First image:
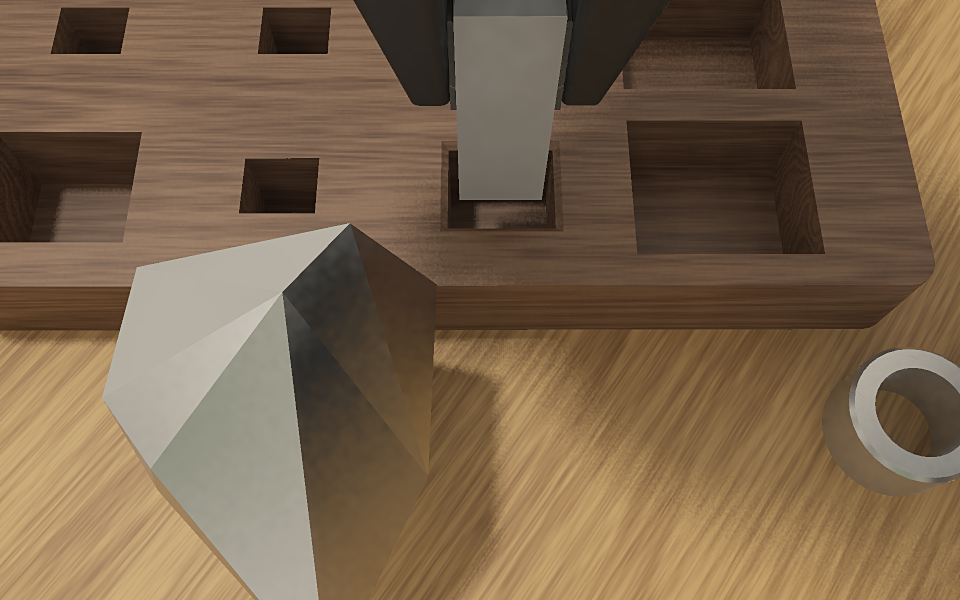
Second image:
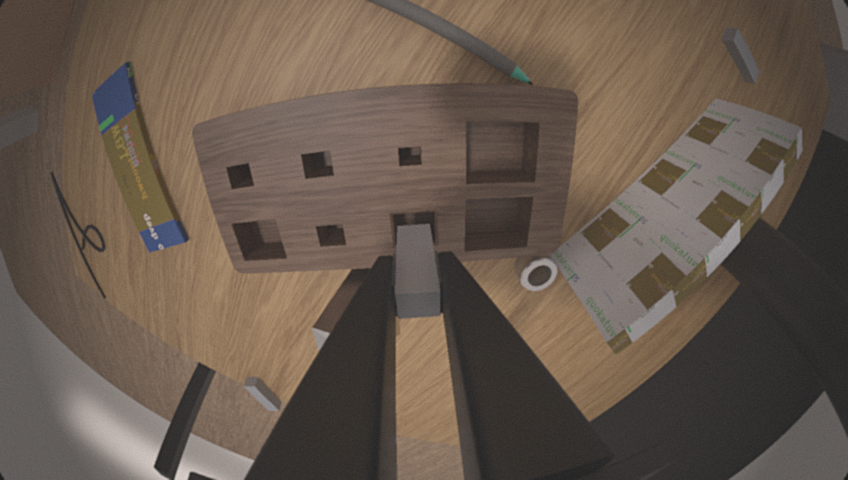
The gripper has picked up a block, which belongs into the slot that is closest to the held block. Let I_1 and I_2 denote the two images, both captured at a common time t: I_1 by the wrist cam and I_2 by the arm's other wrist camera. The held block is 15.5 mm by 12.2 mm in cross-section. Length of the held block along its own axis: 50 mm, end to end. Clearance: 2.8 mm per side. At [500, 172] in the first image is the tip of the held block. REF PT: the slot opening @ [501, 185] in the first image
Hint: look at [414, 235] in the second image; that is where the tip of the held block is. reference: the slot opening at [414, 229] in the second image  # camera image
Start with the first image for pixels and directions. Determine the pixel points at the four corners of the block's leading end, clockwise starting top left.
[459, 145], [539, 145], [541, 200], [459, 200]

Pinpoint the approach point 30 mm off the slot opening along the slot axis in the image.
[506, 92]

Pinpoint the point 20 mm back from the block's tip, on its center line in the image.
[503, 110]

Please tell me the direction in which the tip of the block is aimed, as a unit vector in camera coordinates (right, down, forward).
[-0.01, 0.39, 0.92]

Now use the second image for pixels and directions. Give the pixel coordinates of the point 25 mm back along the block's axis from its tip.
[416, 265]

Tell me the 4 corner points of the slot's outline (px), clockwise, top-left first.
[392, 215], [435, 212], [435, 243], [395, 246]

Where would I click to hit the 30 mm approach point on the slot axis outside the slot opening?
[416, 263]

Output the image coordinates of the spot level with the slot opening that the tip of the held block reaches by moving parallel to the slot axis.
[414, 230]

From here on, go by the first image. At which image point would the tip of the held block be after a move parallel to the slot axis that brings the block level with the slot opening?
[499, 186]

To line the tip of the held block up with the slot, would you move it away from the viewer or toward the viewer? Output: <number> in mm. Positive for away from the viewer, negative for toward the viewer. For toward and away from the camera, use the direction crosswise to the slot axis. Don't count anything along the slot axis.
0.4

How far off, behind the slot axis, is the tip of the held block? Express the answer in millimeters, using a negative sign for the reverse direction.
-0.4
